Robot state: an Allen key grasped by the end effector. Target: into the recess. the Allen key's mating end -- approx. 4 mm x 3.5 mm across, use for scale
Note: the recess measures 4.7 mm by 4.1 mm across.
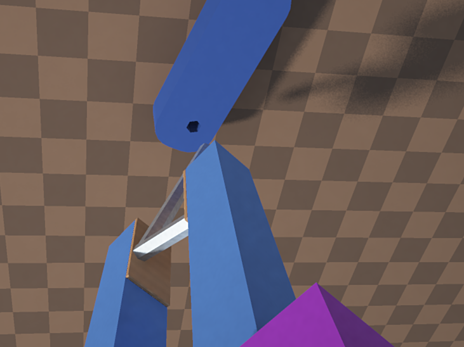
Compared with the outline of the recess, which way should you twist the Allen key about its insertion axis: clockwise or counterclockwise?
Twist it counterclockwise.
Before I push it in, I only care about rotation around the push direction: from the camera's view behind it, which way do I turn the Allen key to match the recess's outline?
Counterclockwise
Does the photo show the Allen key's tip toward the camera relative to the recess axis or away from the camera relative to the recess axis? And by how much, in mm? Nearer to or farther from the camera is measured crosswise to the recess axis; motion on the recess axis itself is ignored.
Away, 3.7 mm
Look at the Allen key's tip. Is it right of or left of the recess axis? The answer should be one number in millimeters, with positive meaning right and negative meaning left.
2.1
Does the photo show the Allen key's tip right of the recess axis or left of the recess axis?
Right
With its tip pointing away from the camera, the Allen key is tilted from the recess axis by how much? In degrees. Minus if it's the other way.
10
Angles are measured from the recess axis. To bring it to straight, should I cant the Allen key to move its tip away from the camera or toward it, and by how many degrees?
Tip toward the camera, 10°
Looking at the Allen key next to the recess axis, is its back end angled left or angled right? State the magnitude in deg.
Left, 24°
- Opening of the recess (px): [193, 126]
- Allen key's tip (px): [206, 148]
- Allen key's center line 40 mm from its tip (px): [156, 231]
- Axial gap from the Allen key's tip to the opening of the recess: 7.9 mm
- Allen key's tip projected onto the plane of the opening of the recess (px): [202, 134]
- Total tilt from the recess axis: 26°
